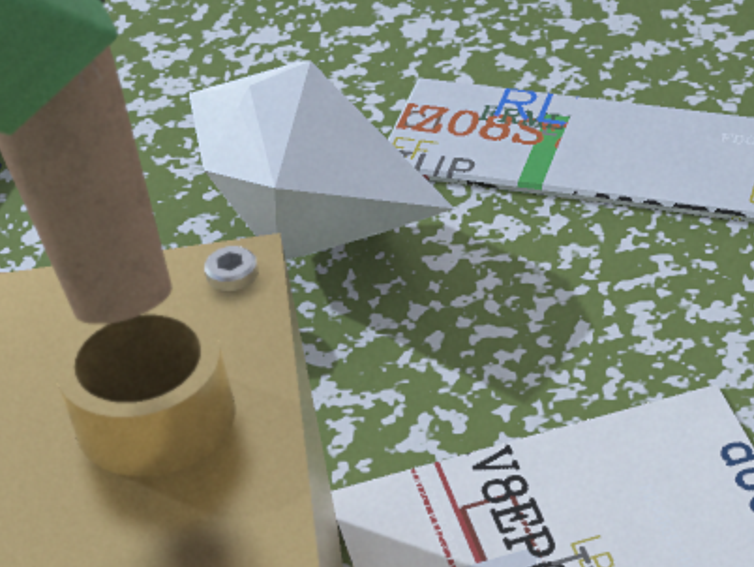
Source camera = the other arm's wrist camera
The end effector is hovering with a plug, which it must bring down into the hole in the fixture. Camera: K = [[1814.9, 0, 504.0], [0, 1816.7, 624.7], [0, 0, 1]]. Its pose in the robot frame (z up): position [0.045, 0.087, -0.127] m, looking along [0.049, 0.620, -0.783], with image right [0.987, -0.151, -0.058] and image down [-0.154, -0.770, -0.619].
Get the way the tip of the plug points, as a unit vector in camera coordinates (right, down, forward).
[0.19, 0.79, 0.58]

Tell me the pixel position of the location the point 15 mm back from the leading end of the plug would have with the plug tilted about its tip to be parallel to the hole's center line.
[83, 162]

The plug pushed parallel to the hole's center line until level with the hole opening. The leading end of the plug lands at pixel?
[145, 376]

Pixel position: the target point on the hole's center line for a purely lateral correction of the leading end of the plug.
[114, 280]

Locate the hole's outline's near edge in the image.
[150, 399]

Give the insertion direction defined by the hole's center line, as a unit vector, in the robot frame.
[0.00, 0.00, -1.00]

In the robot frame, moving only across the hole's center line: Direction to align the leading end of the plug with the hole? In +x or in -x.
-x

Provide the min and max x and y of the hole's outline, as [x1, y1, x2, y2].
[74, 314, 200, 402]

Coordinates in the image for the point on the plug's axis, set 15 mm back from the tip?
[67, 141]

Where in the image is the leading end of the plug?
[123, 299]

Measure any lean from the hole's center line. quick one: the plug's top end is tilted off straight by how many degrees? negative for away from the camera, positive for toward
-17°

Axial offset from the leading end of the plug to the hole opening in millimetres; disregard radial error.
10 mm

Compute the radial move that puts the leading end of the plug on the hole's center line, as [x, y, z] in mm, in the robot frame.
[-0.7, 2.8, 0.0]

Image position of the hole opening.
[137, 357]

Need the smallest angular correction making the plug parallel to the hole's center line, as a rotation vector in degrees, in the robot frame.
[16, 6, 0]
